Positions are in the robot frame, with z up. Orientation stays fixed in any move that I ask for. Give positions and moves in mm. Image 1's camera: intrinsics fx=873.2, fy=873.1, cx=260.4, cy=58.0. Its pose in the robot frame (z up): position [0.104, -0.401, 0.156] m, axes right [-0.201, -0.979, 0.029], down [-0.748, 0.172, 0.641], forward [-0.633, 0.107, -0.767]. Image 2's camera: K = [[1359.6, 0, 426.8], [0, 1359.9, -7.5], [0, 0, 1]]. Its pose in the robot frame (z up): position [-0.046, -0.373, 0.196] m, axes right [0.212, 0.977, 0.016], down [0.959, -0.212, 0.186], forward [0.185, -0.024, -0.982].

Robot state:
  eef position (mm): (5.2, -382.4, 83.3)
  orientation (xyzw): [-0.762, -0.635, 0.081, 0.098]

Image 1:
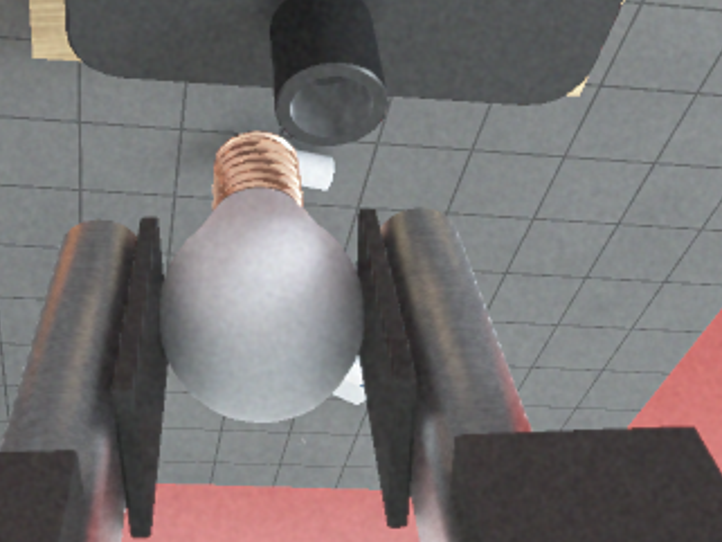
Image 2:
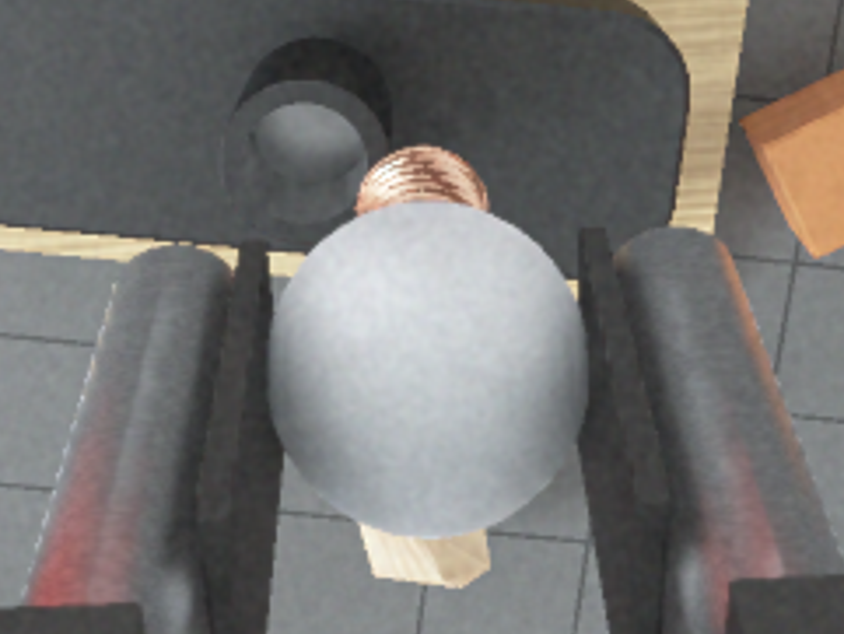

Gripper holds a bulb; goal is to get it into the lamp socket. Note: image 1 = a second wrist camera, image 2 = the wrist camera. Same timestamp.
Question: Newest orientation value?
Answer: [-0.762, -0.635, 0.081, 0.098]
